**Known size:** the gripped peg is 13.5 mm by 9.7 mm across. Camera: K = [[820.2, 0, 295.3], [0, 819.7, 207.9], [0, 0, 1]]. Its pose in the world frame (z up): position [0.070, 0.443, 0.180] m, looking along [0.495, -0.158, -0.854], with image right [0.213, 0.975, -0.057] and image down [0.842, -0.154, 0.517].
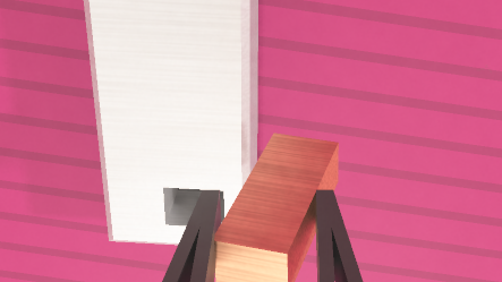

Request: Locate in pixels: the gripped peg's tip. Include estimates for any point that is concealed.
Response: (306, 157)
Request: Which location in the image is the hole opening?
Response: (194, 208)
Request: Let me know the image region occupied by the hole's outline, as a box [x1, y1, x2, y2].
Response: [163, 187, 224, 228]
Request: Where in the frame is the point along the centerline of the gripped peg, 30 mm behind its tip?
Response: (259, 251)
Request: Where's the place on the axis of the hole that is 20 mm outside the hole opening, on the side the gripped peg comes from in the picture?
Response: (178, 257)
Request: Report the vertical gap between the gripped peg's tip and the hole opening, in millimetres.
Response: 11.8 mm
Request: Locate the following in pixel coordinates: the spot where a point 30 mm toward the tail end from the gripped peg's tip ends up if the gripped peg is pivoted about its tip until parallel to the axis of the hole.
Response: (298, 238)
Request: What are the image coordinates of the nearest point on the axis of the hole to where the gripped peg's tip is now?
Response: (185, 236)
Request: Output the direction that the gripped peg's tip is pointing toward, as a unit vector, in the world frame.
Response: [-0.07, 0.25, -0.96]
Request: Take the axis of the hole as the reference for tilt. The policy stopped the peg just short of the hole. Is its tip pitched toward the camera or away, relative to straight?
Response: Its tip is pitched toward the camera.
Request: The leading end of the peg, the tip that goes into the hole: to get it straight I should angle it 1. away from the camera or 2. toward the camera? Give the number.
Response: 1
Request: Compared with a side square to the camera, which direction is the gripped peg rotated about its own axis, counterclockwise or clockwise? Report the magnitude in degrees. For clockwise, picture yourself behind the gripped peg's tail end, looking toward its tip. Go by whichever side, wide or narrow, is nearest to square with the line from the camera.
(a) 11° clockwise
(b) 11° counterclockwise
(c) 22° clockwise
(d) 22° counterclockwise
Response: d
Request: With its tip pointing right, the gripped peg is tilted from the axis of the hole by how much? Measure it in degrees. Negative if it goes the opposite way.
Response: 12
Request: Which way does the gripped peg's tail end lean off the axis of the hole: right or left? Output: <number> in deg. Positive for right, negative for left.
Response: -12
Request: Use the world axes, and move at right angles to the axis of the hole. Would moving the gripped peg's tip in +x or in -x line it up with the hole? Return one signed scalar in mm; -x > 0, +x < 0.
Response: -14.0
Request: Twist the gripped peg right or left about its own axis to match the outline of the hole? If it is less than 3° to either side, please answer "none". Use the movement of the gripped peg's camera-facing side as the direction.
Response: none
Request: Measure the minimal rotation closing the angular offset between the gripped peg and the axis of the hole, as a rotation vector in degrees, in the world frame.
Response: [-15, -4, 0]
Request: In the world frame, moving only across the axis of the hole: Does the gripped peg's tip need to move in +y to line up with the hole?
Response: no
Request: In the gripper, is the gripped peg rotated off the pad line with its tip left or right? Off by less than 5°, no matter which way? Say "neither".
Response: right
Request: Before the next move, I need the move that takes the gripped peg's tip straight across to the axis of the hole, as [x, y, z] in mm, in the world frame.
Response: [14.0, -30.0, 0.0]
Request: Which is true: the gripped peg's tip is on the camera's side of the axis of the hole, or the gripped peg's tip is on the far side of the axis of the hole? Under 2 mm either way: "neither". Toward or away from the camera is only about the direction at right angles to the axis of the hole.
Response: camera's side
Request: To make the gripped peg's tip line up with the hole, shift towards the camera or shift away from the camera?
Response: away
